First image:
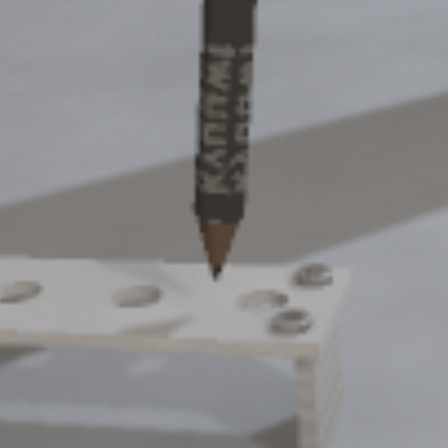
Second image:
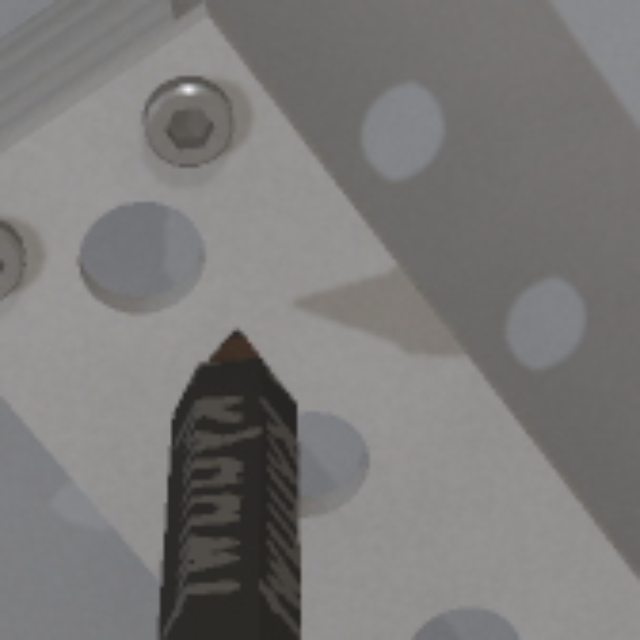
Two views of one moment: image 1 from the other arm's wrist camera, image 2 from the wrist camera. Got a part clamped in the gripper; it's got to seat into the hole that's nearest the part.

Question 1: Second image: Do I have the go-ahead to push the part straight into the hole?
Not yet. Tilt the part's rear end 6° right and 4° away from the camera, pivoting on its leading end. Shift the part 5.7 mm left and 4.4 mm toward the camera. Then push it straight in.
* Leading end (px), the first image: [215, 279]
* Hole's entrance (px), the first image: [260, 301]
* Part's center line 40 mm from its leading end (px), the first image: [227, 41]
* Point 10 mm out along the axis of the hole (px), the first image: [256, 246]
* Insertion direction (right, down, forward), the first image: [0.06, 0.93, 0.36]
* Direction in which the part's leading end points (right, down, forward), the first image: [-0.06, 0.94, 0.33]
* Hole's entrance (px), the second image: [142, 258]
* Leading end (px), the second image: [236, 334]
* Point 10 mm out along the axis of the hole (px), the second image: [152, 328]
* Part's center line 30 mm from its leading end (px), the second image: [231, 557]
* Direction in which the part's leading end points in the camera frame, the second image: [-0.01, -0.30, 0.95]
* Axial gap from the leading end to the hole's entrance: 5.3 mm
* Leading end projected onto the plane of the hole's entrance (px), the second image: [229, 298]
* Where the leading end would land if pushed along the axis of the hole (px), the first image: [218, 308]

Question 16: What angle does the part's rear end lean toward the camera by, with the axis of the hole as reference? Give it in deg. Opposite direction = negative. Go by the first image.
-1
